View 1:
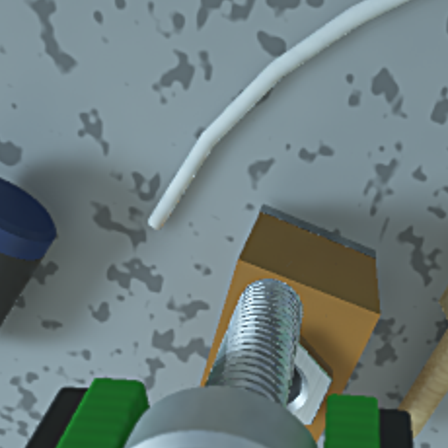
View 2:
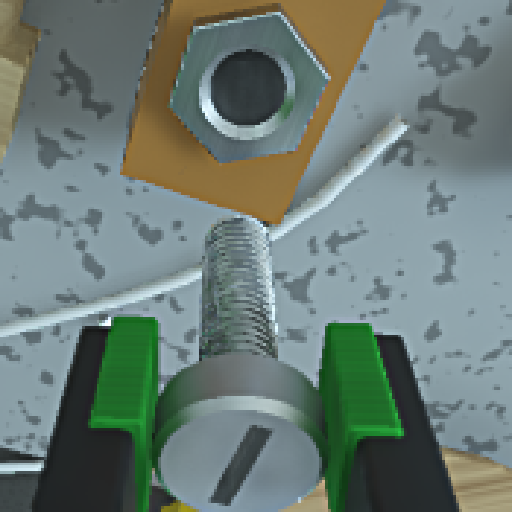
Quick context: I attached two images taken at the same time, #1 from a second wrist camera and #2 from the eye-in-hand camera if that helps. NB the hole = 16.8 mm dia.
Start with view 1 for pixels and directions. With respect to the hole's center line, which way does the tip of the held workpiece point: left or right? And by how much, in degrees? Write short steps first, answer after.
Tip at [271, 308]
50 mm back along its center line: [236, 432]
If it were straight, that would be at [236, 432]
The difference has a component of 0.0 px left
At about 5.88 px/mm, that's 0.0 / 5.88 = 0.0 mm
Its back end leans asin(0.0 / 50) = 0° that way
Final answer: 0°

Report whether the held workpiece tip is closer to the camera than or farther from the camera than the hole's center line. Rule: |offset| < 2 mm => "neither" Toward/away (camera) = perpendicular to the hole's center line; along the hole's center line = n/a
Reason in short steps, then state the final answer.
View 1: tip at [271, 308], hole at [273, 387]
View 2: tip at [237, 243], hole at [247, 93]
Let g be the gap along the axis, d the offset away from view 1's camera, and s the offset to the right in view 1
s ≈ -5.5 mm
In view 1 it looks -18.7 mm out along the axis: 0.56 g + 0.83 d + 0.03 s = -18.7
In view 2 it looks 32.3 mm out along the axis: 0.38 g - 0.88 d - 0.27 s = 32.3
Solving: g = 11.5 mm, d = -30.1 mm
Final answer: Closer
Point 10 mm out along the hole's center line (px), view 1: [269, 406]
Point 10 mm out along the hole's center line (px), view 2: [248, 113]
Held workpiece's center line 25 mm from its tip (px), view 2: [237, 307]
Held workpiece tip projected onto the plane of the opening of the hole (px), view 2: [237, 218]
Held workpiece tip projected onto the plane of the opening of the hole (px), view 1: [276, 289]
